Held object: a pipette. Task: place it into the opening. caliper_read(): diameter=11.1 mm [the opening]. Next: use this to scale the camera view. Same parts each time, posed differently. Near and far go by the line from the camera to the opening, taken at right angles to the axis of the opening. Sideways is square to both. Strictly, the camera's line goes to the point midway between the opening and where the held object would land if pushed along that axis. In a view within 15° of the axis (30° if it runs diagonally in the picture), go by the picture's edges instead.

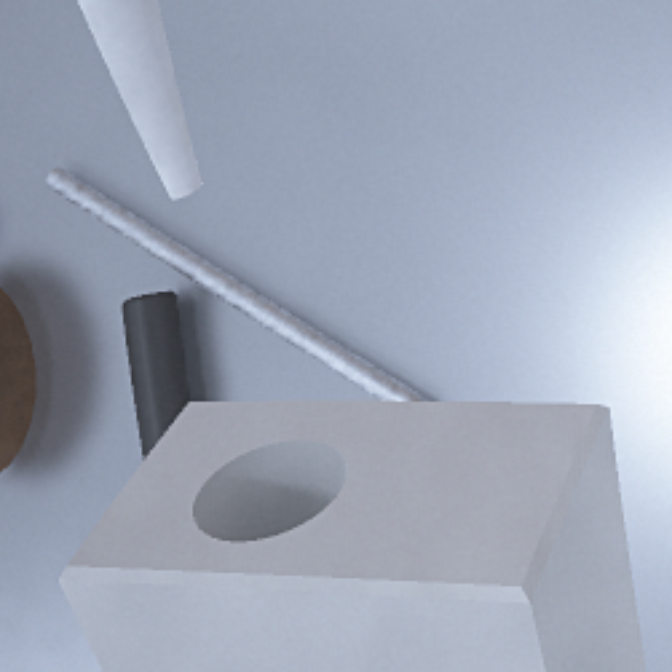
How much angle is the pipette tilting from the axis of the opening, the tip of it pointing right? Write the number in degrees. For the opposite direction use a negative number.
+6.8

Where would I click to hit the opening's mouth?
(269, 488)

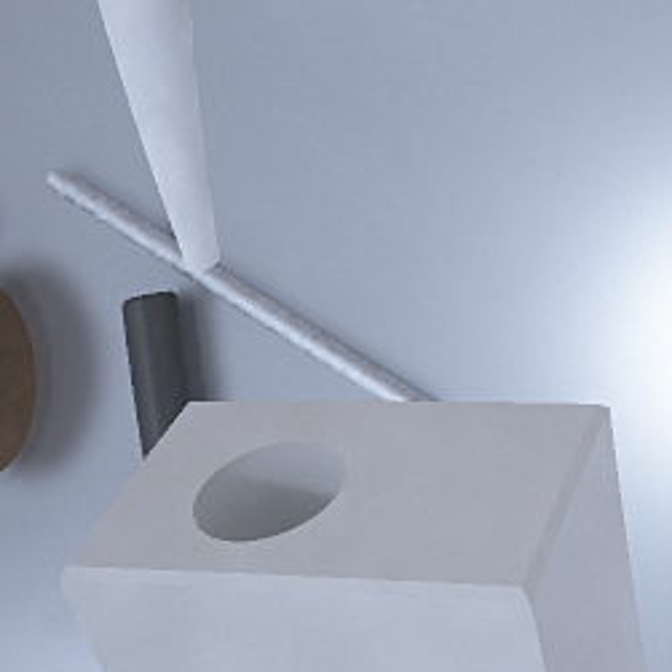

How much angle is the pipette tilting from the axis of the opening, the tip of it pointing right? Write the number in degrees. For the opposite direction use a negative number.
0.0

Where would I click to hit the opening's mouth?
(269, 488)

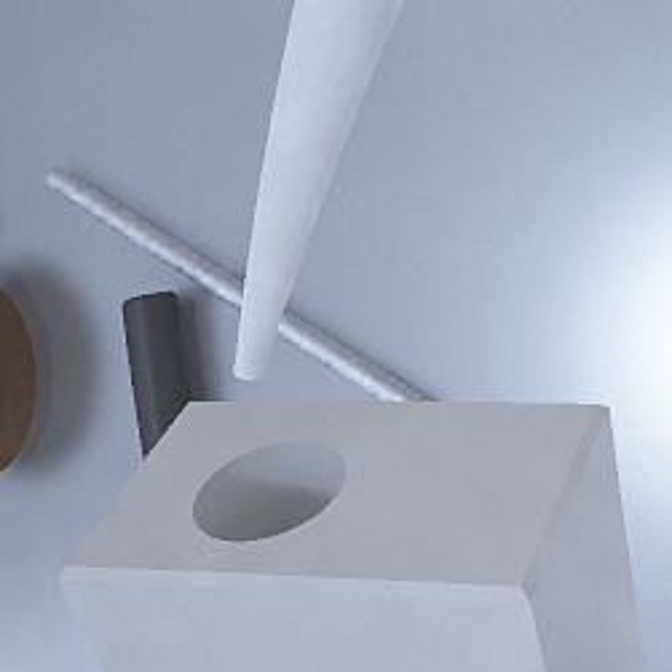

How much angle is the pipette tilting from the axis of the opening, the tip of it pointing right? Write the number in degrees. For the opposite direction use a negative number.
-26.4

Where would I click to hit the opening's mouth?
(269, 488)

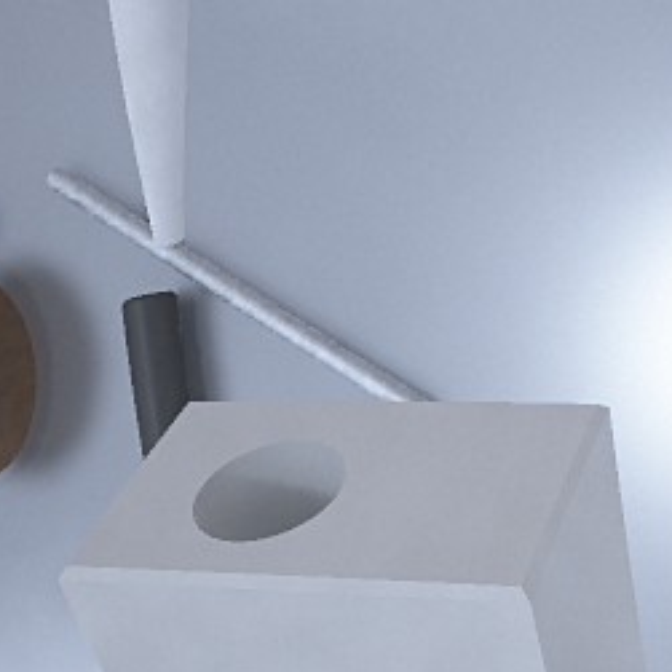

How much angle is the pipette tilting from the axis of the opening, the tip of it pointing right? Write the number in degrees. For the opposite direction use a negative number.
-7.4

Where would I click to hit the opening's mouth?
(269, 488)

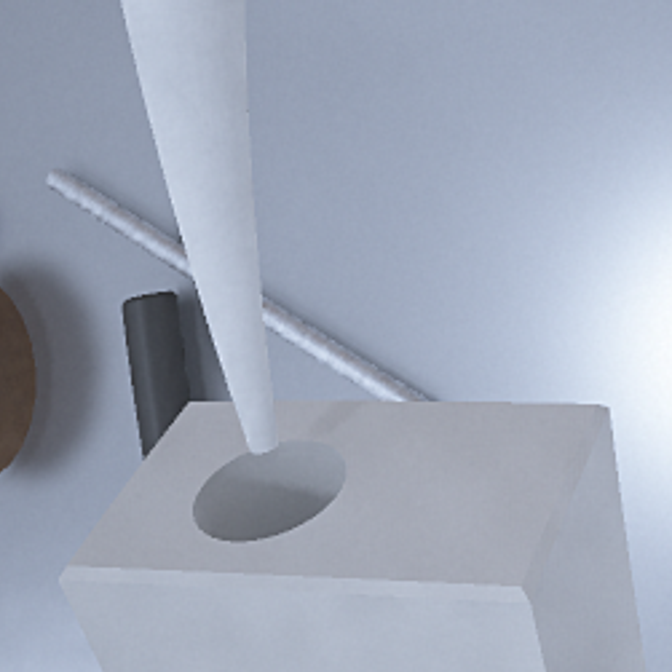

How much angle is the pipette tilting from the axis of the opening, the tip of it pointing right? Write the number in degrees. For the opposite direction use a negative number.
-3.4

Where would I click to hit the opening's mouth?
(269, 488)

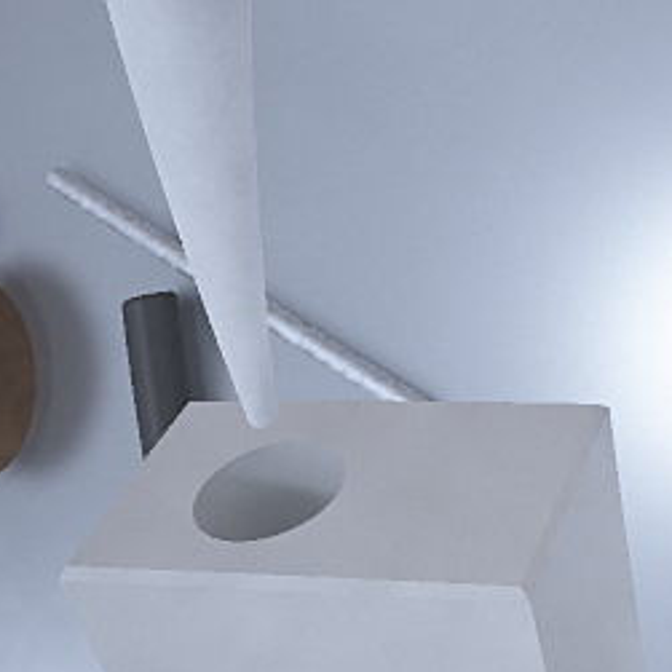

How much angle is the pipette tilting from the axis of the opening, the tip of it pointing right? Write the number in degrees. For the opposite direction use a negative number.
-1.6

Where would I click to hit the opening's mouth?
(269, 488)

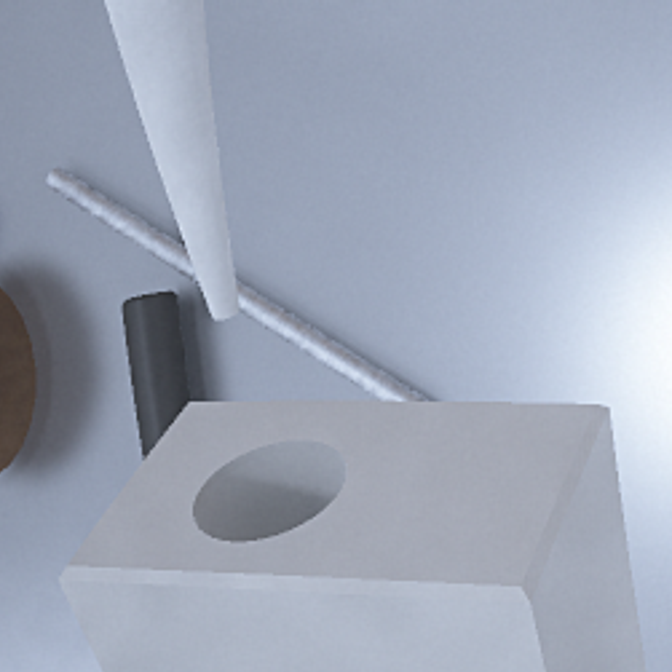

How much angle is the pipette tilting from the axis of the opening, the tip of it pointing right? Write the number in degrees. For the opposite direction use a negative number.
-0.1

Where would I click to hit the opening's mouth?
(269, 488)

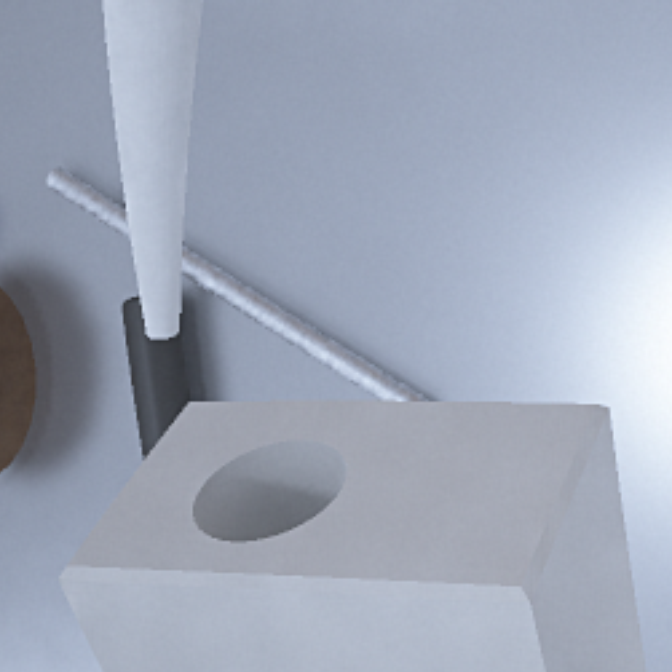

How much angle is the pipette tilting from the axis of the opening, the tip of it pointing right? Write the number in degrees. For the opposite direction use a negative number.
-11.6

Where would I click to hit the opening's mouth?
(269, 488)
